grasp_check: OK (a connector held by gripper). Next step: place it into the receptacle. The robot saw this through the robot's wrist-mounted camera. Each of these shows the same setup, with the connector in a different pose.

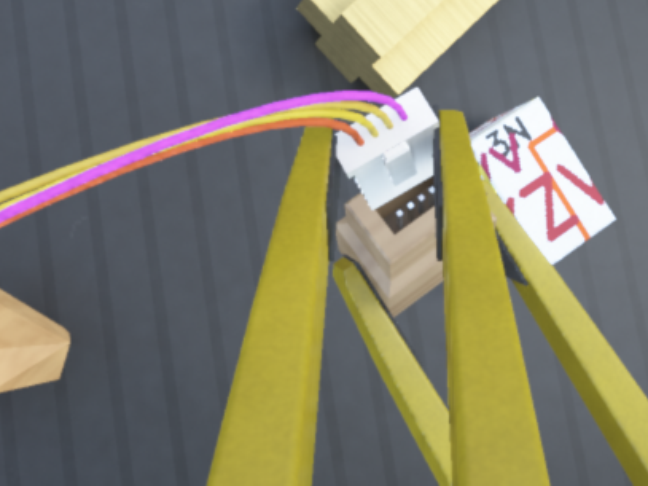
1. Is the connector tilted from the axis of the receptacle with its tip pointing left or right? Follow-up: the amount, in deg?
5° right
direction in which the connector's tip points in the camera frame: [0.11, 0.40, 0.91]

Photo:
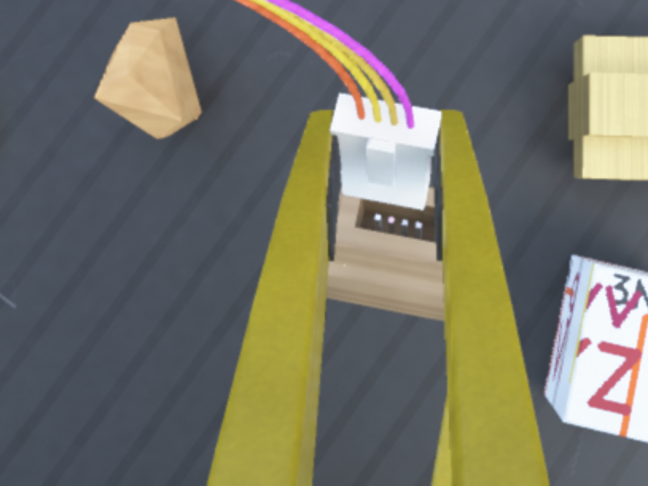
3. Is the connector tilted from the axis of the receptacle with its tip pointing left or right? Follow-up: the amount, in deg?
1° left
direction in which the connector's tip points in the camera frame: [0.00, 0.52, 0.85]

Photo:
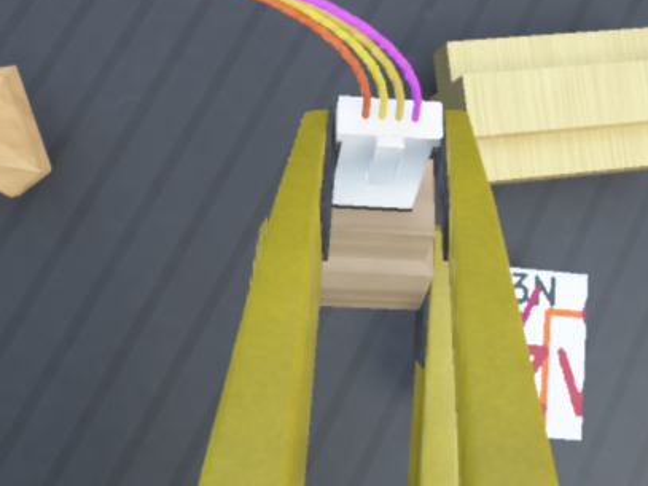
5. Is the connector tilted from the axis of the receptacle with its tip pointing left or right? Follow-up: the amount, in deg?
0°
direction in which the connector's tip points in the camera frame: [-0.13, 0.57, 0.81]

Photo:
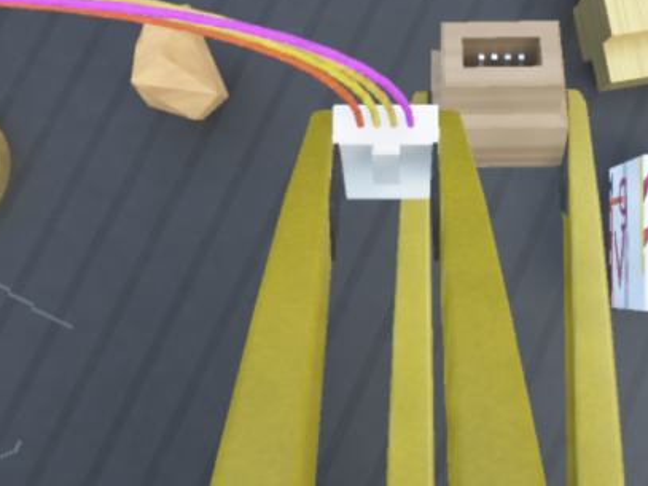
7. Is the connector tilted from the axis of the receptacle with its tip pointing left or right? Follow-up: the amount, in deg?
1° left
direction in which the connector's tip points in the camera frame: [0.01, 0.48, 0.88]

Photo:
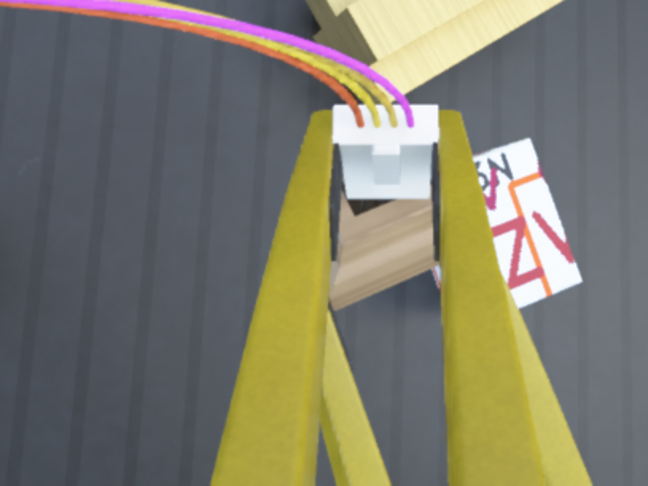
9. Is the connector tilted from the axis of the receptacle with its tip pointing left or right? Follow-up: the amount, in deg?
5° right
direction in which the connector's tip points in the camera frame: [0.01, 0.48, 0.88]

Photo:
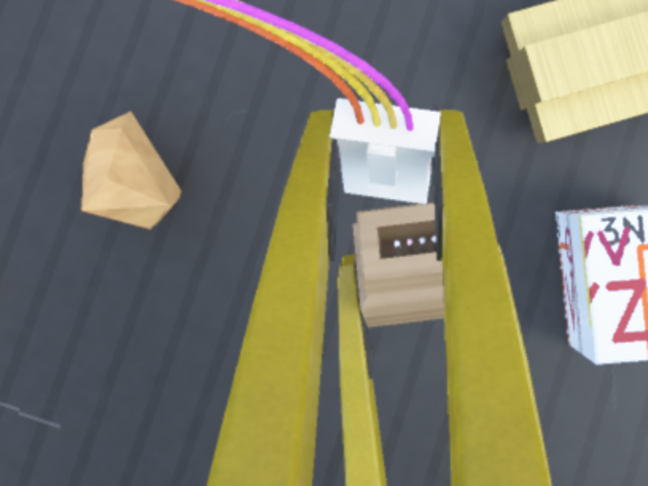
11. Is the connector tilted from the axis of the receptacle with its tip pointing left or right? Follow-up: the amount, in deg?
3° left
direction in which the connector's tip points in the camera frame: [0.01, 0.48, 0.88]

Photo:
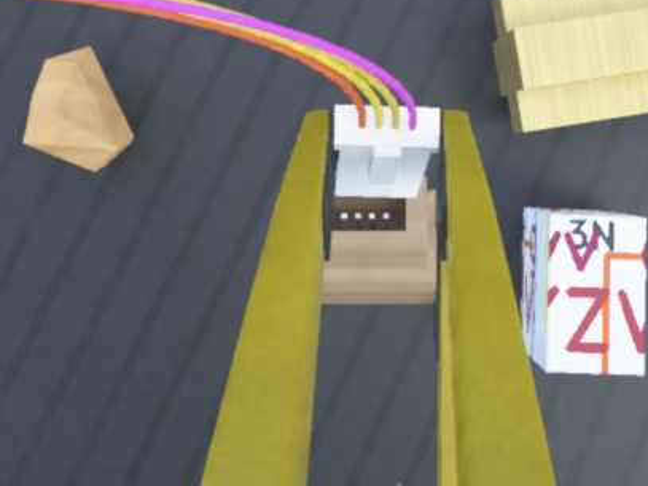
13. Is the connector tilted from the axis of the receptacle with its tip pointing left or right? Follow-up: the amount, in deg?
6° left
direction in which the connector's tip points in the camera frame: [-0.09, 0.46, 0.88]
